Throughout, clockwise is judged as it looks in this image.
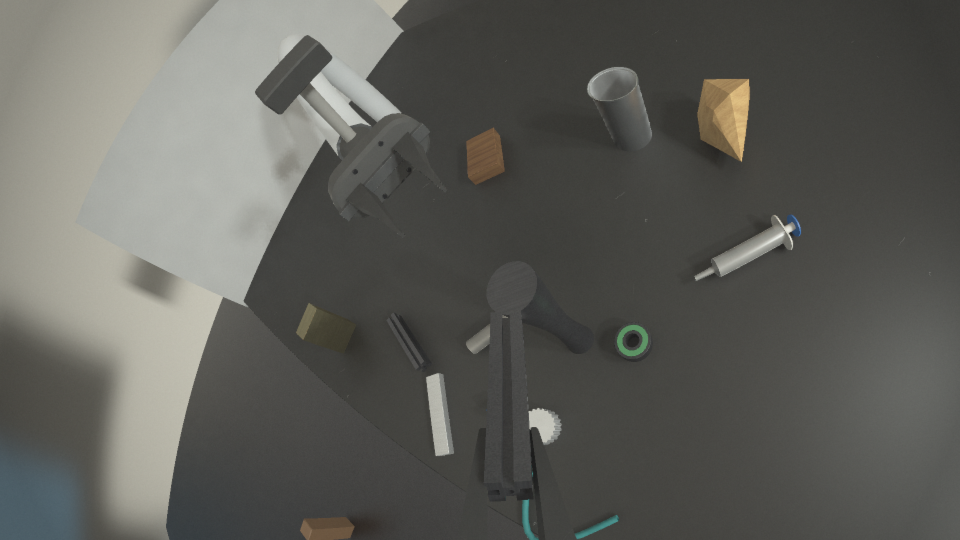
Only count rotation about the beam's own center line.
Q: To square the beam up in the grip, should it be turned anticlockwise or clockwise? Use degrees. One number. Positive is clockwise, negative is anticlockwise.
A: +9

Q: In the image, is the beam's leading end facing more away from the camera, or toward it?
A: Away
